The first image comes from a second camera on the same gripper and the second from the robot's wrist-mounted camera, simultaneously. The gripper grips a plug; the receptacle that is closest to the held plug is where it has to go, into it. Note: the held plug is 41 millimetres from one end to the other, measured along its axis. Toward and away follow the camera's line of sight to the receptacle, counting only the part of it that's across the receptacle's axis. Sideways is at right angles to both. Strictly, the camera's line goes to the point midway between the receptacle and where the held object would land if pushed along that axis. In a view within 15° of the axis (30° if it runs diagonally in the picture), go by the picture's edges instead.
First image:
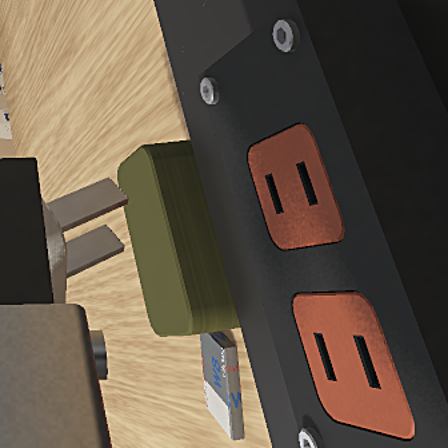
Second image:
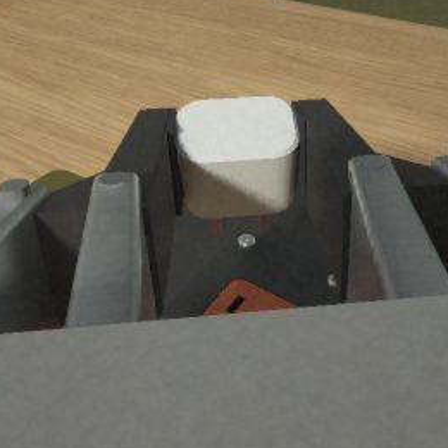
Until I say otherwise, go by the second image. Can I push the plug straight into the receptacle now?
Not yet. Tilt the plug's tail end 17° away from the camera, pivoting on its tip. Turn it 38° clockwise, as seen from its tail end. Move the plug 4 mm right and 2 mm toward the camera. Then push it straight in.
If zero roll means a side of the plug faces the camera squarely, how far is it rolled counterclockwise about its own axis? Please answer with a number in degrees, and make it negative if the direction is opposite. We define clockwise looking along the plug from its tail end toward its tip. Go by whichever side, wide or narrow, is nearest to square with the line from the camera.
2
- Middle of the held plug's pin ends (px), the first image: (117,213)
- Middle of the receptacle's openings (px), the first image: (289,188)
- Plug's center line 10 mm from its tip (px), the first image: (75,232)
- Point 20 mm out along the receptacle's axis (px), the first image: (196,200)
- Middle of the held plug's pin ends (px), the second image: (239,223)
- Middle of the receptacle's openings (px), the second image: (252,313)
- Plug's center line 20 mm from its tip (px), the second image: (238,181)
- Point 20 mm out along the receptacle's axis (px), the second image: (253,267)
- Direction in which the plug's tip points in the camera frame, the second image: [-0.01, 0.64, 0.76]
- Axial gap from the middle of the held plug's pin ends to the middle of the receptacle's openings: 35 mm
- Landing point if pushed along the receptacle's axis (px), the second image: (239,307)
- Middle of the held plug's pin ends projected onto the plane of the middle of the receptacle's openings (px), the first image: (278,193)
